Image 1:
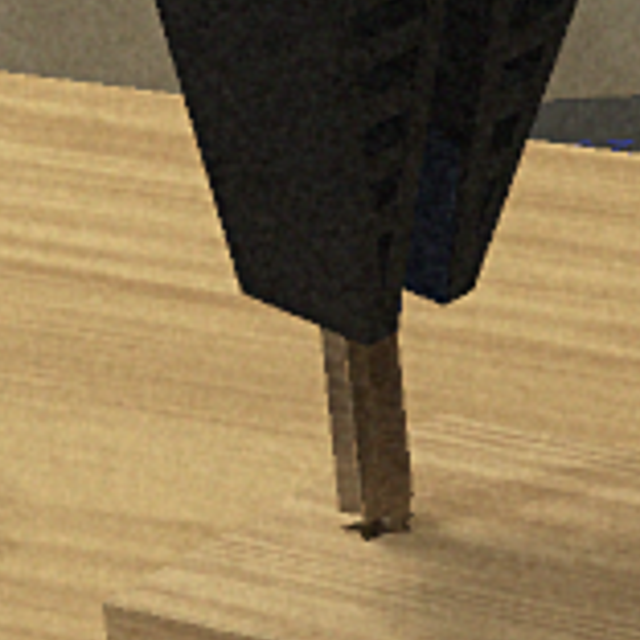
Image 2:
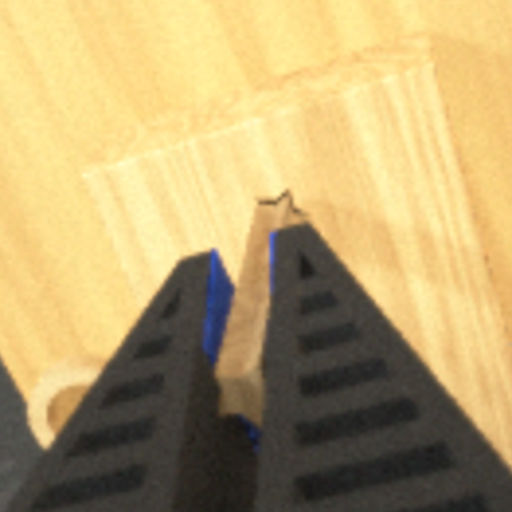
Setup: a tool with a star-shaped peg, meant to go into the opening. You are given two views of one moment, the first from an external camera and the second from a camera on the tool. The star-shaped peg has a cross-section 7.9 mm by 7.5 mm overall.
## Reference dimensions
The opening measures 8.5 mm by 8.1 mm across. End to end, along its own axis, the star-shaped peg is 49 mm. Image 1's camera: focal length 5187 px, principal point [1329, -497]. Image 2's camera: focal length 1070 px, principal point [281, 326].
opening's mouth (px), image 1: [380, 525]
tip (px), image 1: [379, 508]
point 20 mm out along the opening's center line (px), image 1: [362, 343]
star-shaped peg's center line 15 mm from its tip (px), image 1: [365, 372]
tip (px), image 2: [279, 220]
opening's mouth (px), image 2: [280, 214]
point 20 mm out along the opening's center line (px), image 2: [269, 272]
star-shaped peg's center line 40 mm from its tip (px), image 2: [255, 355]
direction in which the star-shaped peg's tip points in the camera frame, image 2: [0.07, -0.46, 0.88]
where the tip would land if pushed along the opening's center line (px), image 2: [280, 215]
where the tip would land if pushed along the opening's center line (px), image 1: [381, 525]

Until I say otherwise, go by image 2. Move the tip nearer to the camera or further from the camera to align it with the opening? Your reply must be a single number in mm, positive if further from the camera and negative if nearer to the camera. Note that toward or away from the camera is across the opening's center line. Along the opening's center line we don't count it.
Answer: -0.1

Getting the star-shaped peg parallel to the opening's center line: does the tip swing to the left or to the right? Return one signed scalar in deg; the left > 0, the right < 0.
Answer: 0

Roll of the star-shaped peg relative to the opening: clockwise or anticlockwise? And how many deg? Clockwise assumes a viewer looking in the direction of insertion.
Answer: 0 degrees

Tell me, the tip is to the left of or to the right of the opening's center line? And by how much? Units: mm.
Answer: 0.0 mm

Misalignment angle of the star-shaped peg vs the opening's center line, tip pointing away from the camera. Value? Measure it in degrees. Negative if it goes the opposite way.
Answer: 0
